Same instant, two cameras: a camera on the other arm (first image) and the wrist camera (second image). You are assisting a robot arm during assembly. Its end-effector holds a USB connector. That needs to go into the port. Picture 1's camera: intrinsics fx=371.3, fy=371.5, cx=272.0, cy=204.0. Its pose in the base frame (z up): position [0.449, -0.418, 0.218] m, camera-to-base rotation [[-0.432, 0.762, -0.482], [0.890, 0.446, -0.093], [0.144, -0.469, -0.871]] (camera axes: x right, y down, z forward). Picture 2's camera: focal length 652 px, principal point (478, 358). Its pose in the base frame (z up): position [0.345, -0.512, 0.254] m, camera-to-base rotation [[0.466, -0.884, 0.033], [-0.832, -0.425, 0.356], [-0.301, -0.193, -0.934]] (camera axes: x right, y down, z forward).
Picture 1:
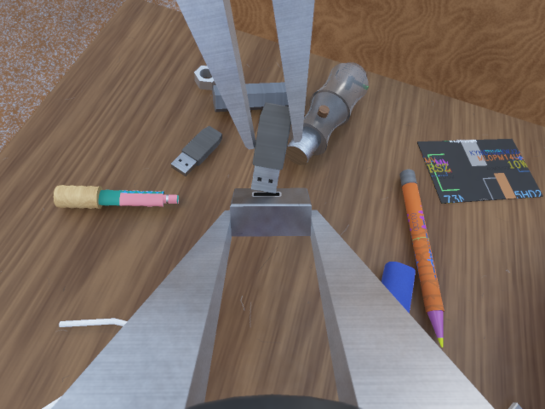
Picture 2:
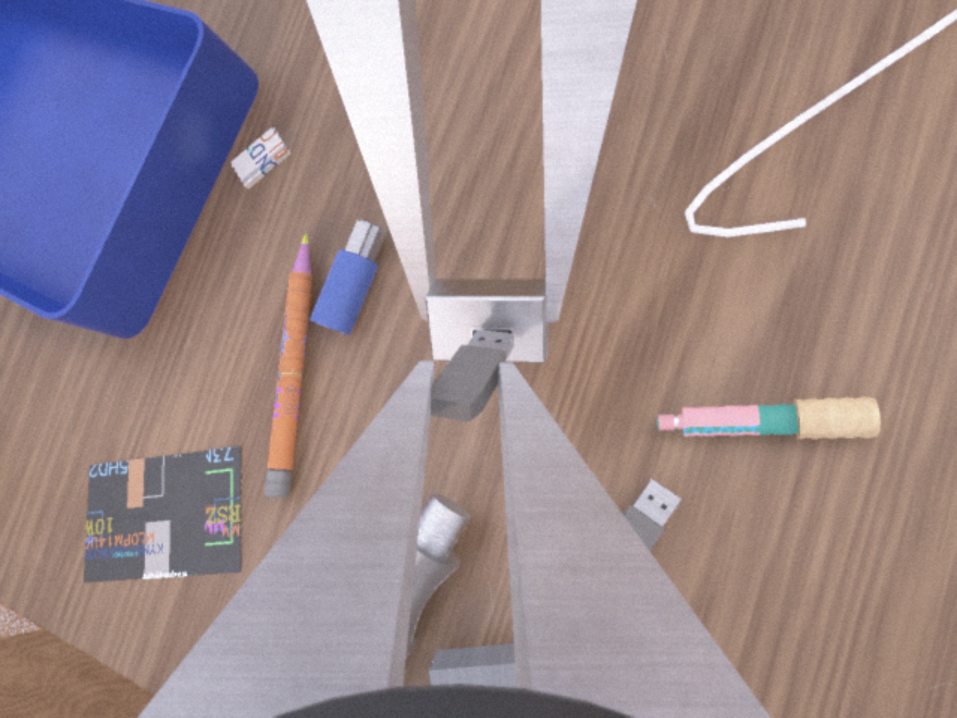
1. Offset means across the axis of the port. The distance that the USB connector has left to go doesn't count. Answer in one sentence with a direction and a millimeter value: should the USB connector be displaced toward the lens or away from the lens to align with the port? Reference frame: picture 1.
It should be displaced 1.1 mm away from the lens.
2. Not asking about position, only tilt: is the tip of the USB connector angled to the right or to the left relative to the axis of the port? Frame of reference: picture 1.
left
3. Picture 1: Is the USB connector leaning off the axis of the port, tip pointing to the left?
yes
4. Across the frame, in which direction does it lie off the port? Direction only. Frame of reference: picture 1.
left
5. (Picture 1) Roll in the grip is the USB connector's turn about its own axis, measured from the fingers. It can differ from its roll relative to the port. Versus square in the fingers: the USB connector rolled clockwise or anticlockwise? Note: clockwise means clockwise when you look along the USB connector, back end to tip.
anticlockwise
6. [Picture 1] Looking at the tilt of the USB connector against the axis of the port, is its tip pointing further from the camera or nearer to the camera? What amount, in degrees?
nearer, 2°
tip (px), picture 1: (263, 190)
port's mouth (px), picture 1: (266, 194)
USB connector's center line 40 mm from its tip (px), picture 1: (278, 105)
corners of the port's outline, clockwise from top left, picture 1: (254, 192), (279, 192), (279, 196), (253, 196)
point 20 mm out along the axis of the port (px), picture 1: (266, 153)
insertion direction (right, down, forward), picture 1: [0.00, 0.92, 0.38]
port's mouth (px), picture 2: (492, 337)
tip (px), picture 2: (496, 337)
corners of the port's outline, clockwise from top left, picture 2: (472, 329), (511, 330), (512, 344), (473, 343)
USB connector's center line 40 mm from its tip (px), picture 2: (449, 409)
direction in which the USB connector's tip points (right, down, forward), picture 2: [0.32, -0.50, 0.81]
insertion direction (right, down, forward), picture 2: [0.16, -0.47, 0.87]
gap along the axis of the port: 2.5 mm
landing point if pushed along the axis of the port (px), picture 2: (497, 334)
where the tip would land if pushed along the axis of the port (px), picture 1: (263, 195)
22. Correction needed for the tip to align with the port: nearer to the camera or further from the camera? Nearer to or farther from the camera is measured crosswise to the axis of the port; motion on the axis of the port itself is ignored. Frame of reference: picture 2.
further
